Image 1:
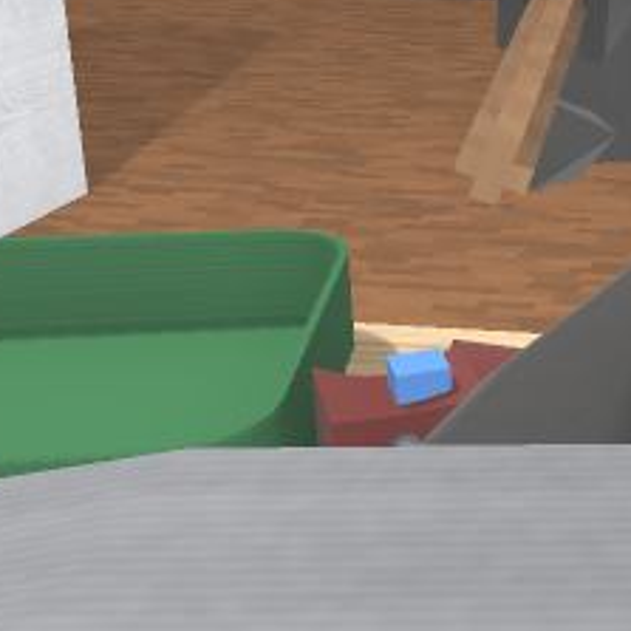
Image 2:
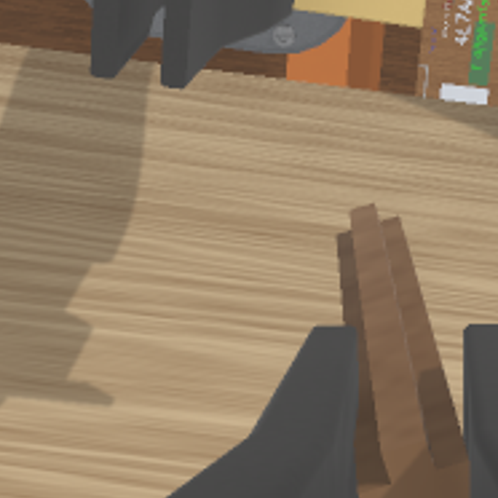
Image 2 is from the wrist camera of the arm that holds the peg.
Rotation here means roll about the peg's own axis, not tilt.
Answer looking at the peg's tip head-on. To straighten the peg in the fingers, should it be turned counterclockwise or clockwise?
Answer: Counterclockwise

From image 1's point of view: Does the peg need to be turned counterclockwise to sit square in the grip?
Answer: Yes

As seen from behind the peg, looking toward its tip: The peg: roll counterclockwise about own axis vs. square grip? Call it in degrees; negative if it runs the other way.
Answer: 16
